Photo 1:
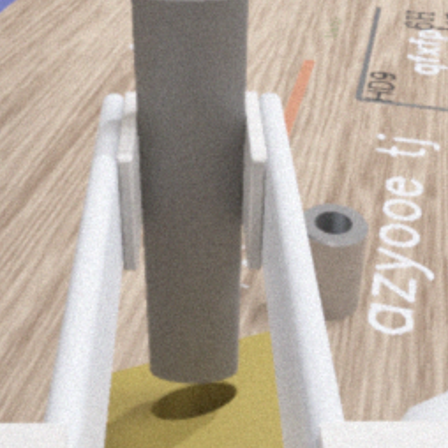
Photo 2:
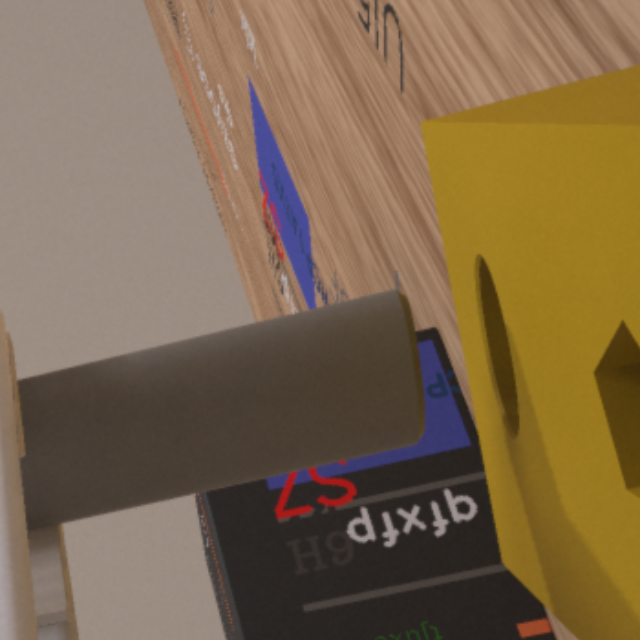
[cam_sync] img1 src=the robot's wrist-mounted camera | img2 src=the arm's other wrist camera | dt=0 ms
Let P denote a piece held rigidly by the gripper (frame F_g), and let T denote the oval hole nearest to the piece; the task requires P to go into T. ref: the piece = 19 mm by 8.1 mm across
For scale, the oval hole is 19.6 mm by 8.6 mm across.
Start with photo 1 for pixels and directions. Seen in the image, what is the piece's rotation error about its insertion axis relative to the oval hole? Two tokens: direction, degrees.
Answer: clockwise 19

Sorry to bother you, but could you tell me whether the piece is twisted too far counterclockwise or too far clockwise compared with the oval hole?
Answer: Clockwise
